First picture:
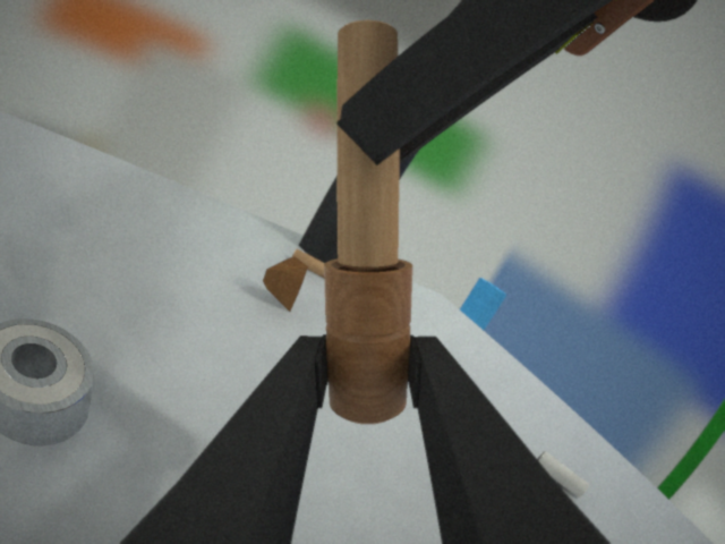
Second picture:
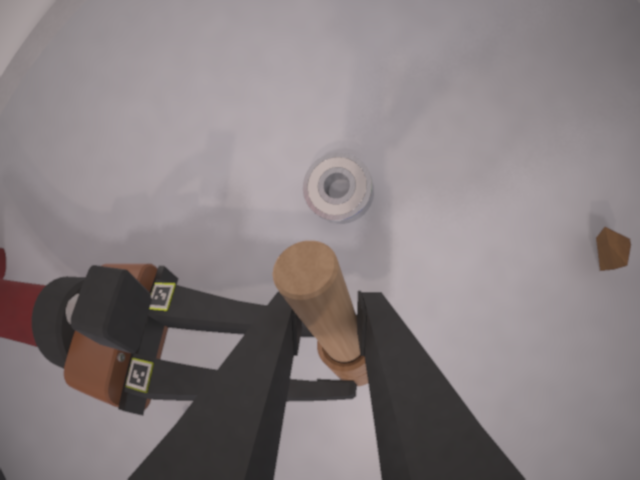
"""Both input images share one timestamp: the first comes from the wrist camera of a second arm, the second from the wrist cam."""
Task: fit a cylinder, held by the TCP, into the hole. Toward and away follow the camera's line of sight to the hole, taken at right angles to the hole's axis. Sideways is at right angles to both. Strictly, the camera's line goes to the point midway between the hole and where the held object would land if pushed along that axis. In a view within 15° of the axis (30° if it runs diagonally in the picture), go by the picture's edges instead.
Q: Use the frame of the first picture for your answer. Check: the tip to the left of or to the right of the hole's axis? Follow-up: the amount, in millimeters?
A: 0.1 mm left
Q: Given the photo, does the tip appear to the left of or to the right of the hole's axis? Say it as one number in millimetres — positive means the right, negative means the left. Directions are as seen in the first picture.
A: -0.1
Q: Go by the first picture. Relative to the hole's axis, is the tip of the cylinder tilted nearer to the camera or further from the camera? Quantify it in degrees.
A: 0°
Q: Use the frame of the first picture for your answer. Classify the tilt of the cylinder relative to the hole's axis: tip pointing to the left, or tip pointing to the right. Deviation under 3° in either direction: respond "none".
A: none
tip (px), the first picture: [368, 263]
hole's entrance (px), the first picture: [368, 264]
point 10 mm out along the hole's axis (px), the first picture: [368, 224]
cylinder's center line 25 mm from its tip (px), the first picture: [368, 163]
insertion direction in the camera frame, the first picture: [0.00, 0.98, 0.22]
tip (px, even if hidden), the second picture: [345, 343]
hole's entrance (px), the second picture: [345, 343]
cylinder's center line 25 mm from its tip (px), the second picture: [333, 321]
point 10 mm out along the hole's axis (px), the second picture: [340, 335]
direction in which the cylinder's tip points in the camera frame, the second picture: [0.22, 0.56, 0.80]
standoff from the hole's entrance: 0.2 mm
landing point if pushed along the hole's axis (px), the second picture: [345, 343]
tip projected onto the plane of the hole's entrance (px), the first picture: [368, 264]
